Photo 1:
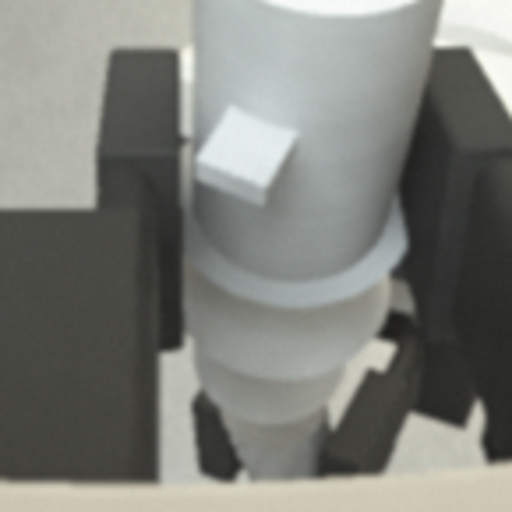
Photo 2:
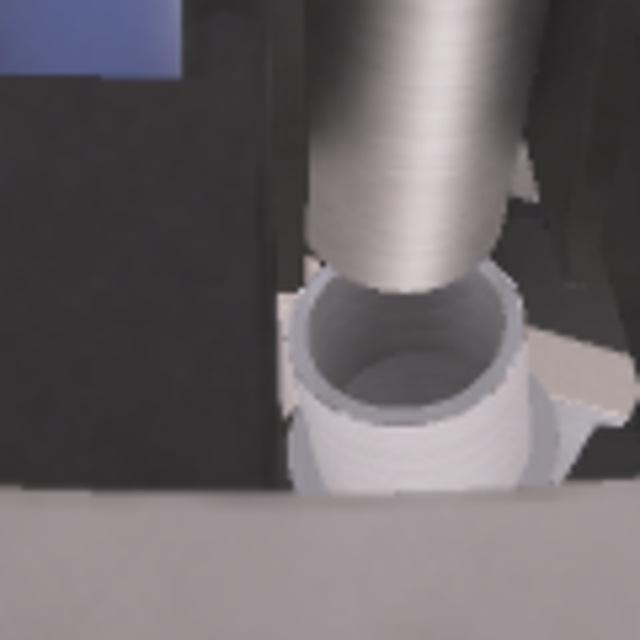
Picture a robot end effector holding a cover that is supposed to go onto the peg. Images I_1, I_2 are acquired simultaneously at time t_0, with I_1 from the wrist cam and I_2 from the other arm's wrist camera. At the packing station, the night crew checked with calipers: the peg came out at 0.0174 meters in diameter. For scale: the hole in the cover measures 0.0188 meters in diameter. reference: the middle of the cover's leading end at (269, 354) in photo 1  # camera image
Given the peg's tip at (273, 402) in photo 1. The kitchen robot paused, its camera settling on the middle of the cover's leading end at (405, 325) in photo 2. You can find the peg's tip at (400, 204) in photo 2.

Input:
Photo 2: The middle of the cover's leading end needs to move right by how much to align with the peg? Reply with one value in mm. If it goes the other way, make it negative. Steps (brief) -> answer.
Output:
Leading end at (405, 325), peg at (400, 204)
Gap along the axis ≈ 20.1 mm
Pushed straight on, it lands at (423, 205)
Its miss has a component of 22.9 px right
Scale that way ≈ 12.01 px/mm
Offset = 22.9 / 12.01 = 1.9 mm
So: -1.9
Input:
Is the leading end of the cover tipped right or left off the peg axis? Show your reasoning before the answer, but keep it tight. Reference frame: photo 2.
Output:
Leading end at (405, 325)
20 mm back along its center line: (421, 433)
If it were straight, that would be at (391, 419)
The difference has a component of 31.8 px right
At about 9.62 px/mm, that's 31.8 / 9.62 = 3.3 mm
Its tail end leans asin(3.3 / 20) = 9° that way, so its leading end points left
So: left
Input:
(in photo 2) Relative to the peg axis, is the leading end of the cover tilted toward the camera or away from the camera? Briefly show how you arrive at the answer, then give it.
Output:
Leading end at (405, 325)
20 mm back along its center line: (421, 433)
If it were straight, that would be at (391, 419)
The difference has a component of 11.2 px toward the camera
At about 8.34 px/mm, that's 11.2 / 8.34 = 1.3 mm
Its tail end leans asin(1.3 / 20) = 4° that way, so its leading end points away from the camera
So: away
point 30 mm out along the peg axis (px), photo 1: (248, 321)
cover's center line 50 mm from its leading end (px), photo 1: (298, 142)
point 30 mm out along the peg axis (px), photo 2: (378, 374)
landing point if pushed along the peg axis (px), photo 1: (284, 405)
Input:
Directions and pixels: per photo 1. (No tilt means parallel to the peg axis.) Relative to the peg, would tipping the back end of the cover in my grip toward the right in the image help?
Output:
No
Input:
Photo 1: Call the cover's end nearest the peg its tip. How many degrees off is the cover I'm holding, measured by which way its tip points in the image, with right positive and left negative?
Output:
-10°
